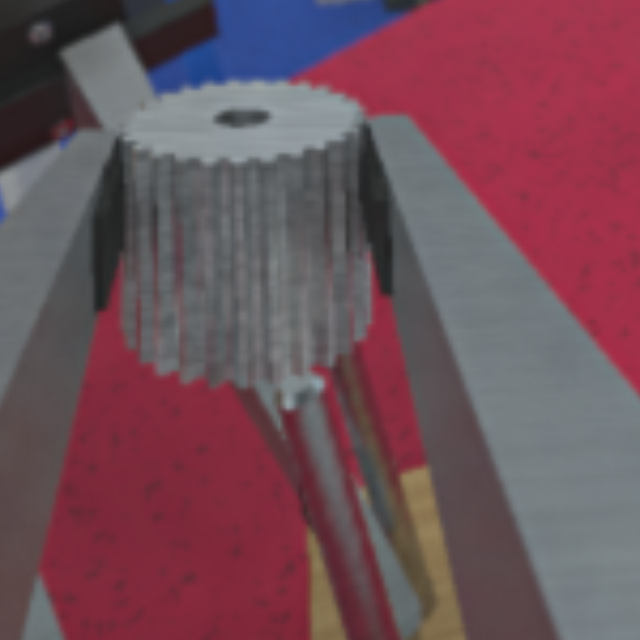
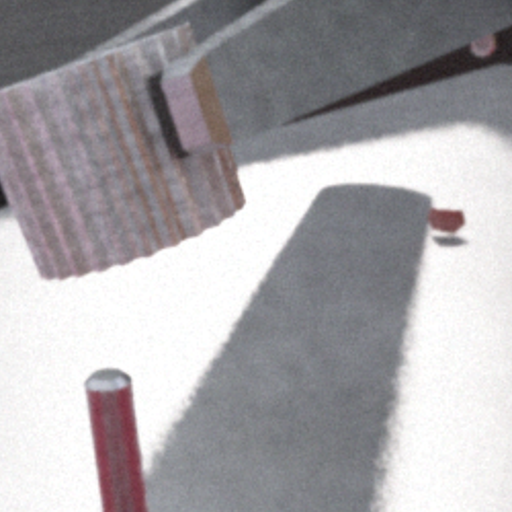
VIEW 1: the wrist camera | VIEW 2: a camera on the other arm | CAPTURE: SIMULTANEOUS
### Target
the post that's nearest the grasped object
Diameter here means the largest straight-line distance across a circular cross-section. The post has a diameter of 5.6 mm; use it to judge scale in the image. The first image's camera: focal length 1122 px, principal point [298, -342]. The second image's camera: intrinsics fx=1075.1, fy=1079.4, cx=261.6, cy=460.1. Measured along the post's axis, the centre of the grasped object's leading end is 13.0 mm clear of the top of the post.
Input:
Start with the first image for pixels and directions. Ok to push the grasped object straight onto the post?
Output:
Not yet. Swing the grasped object's tail end 15° left, pivoting on its lower end. Shift the grasped object 2.8 mm right and 8.8 mm away from the camera. Then slide it straight on.
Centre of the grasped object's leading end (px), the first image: [248, 316]
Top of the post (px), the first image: [296, 382]
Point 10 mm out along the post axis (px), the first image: [269, 292]
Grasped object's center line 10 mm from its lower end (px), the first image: [245, 214]
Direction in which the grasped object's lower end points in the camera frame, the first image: [0.03, 1.00, -0.07]
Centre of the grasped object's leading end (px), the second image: [143, 237]
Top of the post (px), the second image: [107, 373]
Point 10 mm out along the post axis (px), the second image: [95, 288]
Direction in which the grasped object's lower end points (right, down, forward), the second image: [0.31, 0.87, 0.39]
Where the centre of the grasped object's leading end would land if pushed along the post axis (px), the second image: [155, 345]
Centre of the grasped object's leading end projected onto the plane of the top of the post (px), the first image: [285, 442]
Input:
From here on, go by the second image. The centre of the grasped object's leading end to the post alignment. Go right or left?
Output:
Left
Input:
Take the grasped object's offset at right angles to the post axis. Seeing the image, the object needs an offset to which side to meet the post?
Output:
The left
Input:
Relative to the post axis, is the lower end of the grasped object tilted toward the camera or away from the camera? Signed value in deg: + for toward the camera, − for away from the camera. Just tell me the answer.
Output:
6
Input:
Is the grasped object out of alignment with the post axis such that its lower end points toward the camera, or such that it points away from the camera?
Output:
Toward
